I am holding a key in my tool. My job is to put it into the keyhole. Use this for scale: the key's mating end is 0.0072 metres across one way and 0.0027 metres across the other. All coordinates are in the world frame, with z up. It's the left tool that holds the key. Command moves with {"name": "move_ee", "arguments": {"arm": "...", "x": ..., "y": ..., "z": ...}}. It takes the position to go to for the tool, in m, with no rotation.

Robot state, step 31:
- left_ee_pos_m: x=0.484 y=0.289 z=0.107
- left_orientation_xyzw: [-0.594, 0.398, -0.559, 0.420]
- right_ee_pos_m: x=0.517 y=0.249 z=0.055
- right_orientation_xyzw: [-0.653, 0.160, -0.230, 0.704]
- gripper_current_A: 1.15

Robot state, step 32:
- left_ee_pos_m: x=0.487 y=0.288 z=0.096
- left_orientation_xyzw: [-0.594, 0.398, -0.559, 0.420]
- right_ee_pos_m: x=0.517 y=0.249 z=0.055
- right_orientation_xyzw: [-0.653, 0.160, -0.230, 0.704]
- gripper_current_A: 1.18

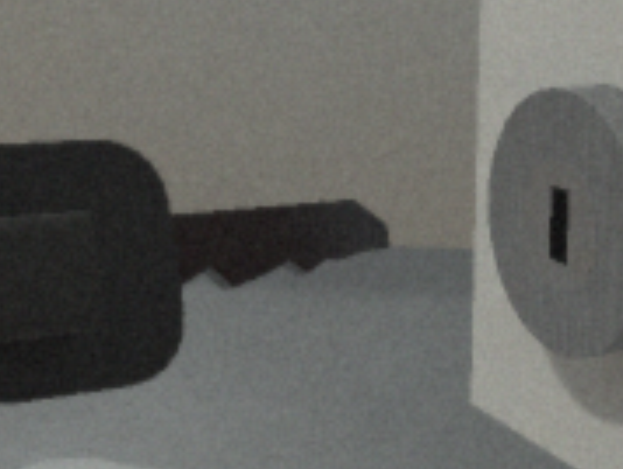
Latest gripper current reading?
1.18 A
